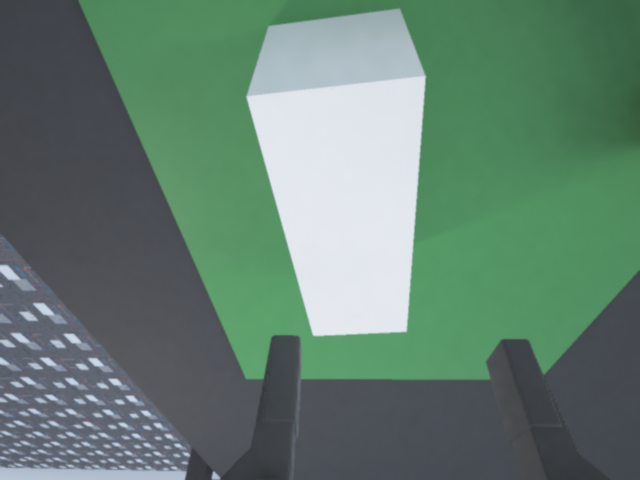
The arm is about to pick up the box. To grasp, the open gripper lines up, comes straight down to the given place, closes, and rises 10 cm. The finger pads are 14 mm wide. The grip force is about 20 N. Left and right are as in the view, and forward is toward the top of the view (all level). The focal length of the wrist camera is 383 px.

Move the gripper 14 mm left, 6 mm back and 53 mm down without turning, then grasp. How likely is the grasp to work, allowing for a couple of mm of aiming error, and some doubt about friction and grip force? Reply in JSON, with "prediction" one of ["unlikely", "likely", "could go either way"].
{"prediction": "likely"}

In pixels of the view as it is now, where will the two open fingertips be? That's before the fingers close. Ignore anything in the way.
(275, 242) and (420, 244)

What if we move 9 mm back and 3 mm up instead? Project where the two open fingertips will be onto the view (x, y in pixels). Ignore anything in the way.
(301, 366) and (485, 369)

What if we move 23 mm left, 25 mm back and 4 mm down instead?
(246, 366) and (409, 369)

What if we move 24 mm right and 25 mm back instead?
(366, 379) and (534, 382)

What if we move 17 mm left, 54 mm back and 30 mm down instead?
(274, 343) and (404, 345)
